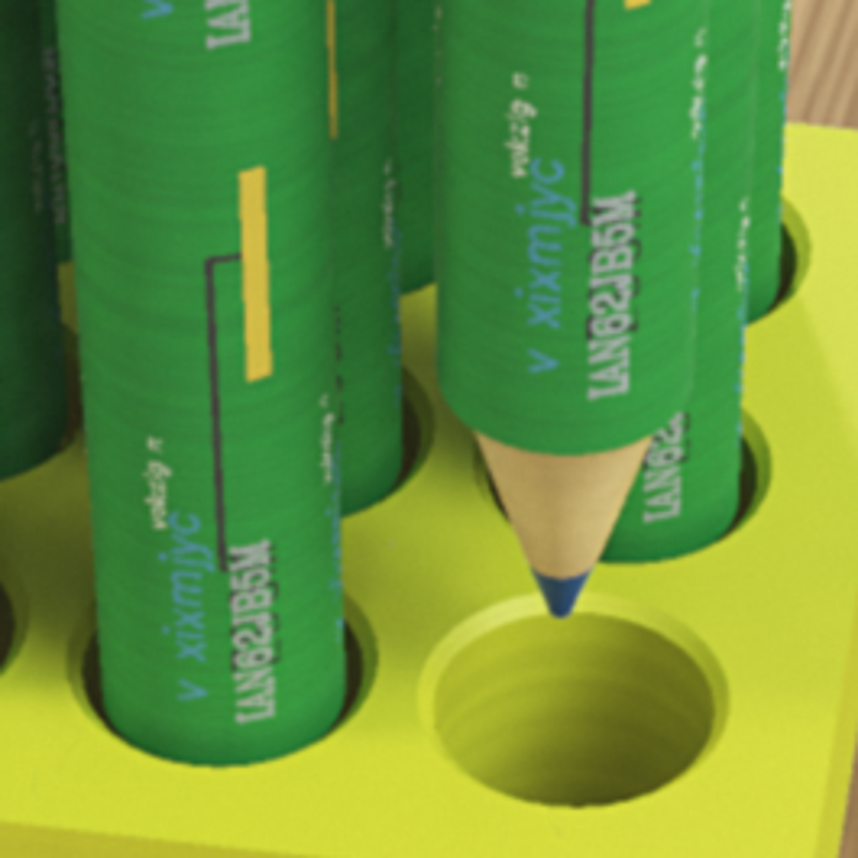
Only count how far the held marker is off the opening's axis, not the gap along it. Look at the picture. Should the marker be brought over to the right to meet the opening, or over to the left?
right
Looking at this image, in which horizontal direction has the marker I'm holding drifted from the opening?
To the left.
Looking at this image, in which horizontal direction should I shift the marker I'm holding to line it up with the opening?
To the right.
